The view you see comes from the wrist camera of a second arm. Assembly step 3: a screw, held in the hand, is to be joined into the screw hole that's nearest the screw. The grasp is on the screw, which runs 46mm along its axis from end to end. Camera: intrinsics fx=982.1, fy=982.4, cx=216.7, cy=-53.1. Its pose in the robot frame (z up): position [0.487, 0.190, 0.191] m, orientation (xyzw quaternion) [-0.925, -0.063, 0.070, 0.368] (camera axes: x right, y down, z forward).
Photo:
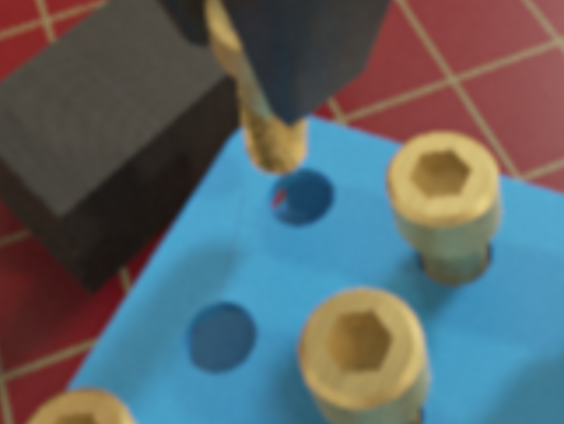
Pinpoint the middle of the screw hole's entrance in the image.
(300, 196)

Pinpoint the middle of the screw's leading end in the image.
(276, 147)

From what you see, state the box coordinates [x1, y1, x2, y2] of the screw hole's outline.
[267, 168, 335, 227]

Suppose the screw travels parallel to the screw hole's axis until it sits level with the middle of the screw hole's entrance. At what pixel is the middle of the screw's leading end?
(290, 189)

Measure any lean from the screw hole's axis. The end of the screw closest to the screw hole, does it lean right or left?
It leans left.

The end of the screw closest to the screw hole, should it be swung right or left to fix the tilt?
It should be swung right.

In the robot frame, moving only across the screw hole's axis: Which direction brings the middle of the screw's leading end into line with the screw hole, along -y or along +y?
-y

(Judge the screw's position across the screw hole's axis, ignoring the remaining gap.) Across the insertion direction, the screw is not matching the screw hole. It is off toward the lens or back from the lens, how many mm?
Back from the lens, 2.1 mm.

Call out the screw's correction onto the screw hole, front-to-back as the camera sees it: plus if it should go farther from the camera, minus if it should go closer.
-2.1 mm

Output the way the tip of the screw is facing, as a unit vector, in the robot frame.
[-0.04, 0.15, -0.99]

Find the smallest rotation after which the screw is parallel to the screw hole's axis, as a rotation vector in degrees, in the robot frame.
[-13, -13, -1]

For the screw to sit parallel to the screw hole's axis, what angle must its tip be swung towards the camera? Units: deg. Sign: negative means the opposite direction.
16.7

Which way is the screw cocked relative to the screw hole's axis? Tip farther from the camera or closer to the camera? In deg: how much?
16.7° farther
